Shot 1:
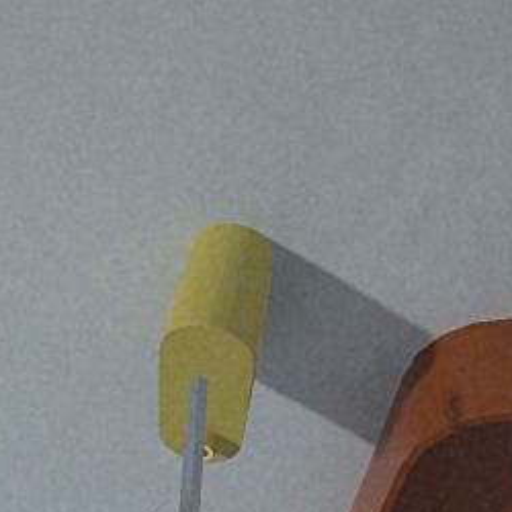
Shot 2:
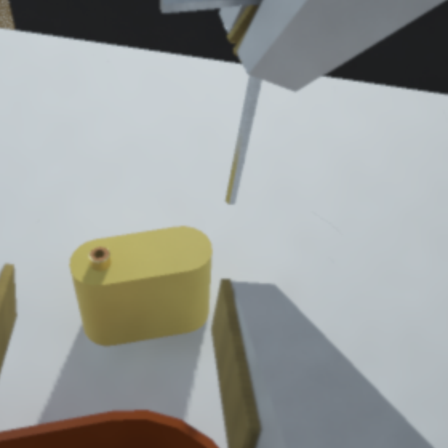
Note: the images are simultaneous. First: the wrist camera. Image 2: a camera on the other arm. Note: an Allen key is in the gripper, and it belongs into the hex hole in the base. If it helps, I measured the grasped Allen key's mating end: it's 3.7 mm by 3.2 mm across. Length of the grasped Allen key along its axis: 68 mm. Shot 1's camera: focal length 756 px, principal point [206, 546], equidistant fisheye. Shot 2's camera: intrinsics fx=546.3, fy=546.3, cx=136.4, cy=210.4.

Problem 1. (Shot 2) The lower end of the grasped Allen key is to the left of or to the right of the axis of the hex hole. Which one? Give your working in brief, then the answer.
Leading end at [230, 201], hex hole at [99, 253]
Gap along the axis ≈ 14.6 mm
Pushed straight in, it lands at [227, 234]
Its miss has a component of 129.2 px to the right
Scale that way ≈ 3.17 px/mm
Offset = 129.2 / 3.17 = 40.8 mm
So: right

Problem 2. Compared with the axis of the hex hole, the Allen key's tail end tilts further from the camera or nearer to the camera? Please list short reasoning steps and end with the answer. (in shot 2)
Leading end at [230, 201]
30 mm back along its center line: [245, 126]
If it were straight, that would be at [237, 117]
The difference has a component of 8.3 px nearer to the camera
At about 2.3 px/mm, that's 8.3 / 2.3 = 3.6 mm
Its tail end leans asin(3.6 / 30) = 7° that way, so its leading end points further from the camera
So: nearer

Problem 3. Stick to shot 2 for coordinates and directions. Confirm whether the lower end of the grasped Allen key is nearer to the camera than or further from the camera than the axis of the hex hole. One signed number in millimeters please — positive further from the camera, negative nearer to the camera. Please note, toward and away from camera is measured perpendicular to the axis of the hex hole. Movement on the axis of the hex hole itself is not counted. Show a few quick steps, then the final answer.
Shot 2: leading end at [230, 201], hex hole at [99, 253]
Shot 1: leading end at [198, 382], hex hole at [200, 452]
Let g be the gap along the axis, d the offset away from shot 2's camera, and s the offset to the right in shot 2
s ≈ 40.8 mm
In shot 2 it looks 9.0 mm out along the axis: 0.67 g + 0.73 d - 0.13 s = 9.0
In shot 1 it looks -3.1 mm across the axis (right is positive): -1.0 d + 0.08 s = -3.1
Solving: g = 14.4 mm, d = 6.4 mm
So: 6.4

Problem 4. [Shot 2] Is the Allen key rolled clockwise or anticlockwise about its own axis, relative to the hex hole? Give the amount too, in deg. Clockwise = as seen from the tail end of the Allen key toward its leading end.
Hard to tell from this view: somewhere between 11° clockwise and 22° anticlockwise. A closer look or another angle would help.
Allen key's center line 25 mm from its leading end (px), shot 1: [190, 499]
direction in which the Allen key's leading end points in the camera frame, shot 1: [0.05, -0.86, 0.51]
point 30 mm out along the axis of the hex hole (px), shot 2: [87, 181]
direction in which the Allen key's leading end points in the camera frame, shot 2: [0.00, 0.63, 0.78]
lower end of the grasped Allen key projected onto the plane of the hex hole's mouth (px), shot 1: [213, 325]
